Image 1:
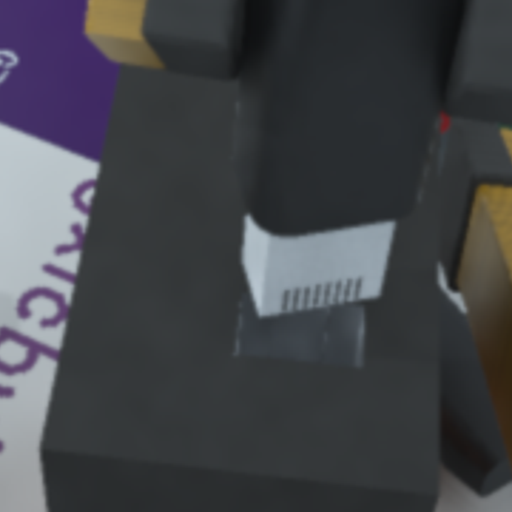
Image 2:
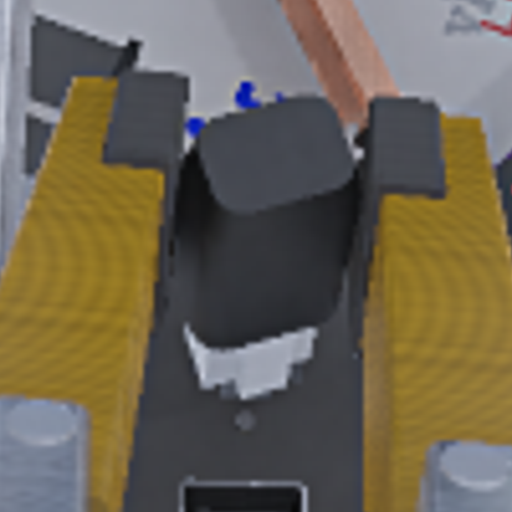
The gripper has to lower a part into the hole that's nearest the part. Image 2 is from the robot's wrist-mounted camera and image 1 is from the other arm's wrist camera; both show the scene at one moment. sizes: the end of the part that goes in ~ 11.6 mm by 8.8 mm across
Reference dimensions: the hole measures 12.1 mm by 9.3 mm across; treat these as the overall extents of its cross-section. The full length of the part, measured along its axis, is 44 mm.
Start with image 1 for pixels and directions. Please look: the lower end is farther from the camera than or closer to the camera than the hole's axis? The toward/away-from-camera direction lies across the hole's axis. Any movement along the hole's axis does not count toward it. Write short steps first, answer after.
Image 1: lower end at (309, 279), hole at (300, 329)
Image 2: lower end at (247, 346), hole at (247, 347)
Let g be the gap along the axis, d the offset away from image 1's camera, and s the offset to the right in image 1
s ≈ 0.2 mm
In image 1 it looks 4.8 mm out along the axis: 0.56 g + 0.83 d = 4.8
In image 2 it looks 0.1 mm out along the axis: 0.38 g - 0.92 d - 0.1 s = 0.1
Solving: g = 5.4 mm, d = 2.1 mm
Answer: farther
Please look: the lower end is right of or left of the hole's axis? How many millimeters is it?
0.2 mm right
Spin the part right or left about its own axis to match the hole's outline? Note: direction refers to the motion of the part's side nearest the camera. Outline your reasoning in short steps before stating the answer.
Across its lower end, its midline runs from (250, 289) to (368, 269)
Matched to the hole, that would run from (249, 272) to (370, 286)
So it's rolled about 19° right
Answer: left
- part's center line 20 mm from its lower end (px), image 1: (330, 143)
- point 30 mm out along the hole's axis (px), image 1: (327, 124)
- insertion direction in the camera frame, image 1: [-0.01, 0.68, 0.74]
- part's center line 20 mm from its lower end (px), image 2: (258, 267)
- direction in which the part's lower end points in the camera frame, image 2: [-0.08, 0.48, 0.87]
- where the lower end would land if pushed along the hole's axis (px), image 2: (243, 365)
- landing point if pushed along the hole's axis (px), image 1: (305, 312)
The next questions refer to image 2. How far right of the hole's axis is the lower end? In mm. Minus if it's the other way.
0.0
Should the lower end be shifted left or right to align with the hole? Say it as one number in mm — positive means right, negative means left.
0.0
